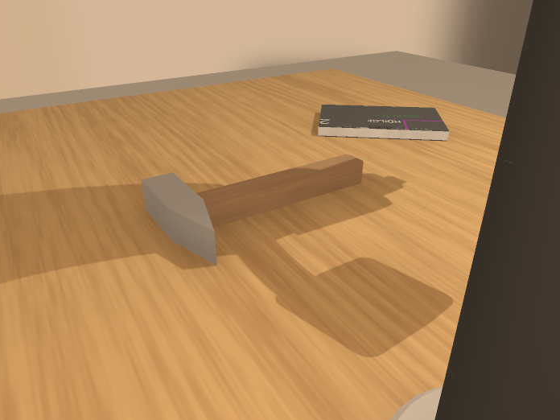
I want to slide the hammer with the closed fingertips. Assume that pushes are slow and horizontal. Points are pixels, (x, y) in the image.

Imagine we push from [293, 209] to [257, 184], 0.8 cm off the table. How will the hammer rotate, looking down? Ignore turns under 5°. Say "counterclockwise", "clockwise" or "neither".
counterclockwise
